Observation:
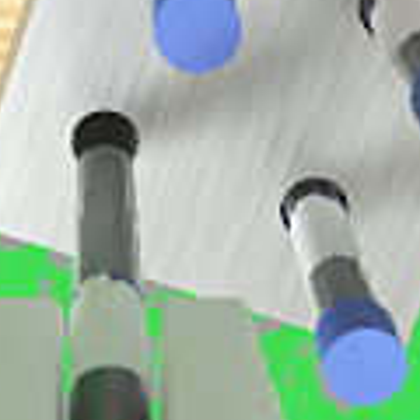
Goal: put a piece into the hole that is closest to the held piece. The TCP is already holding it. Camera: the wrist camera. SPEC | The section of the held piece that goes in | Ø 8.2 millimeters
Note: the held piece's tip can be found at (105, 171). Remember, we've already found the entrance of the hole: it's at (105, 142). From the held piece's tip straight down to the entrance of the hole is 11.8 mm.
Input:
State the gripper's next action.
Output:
It's lined up and straight, so guide it straight in.
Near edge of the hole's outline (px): (105, 109)
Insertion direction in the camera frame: [0.00, -0.23, 0.97]
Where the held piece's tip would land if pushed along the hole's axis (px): (105, 142)
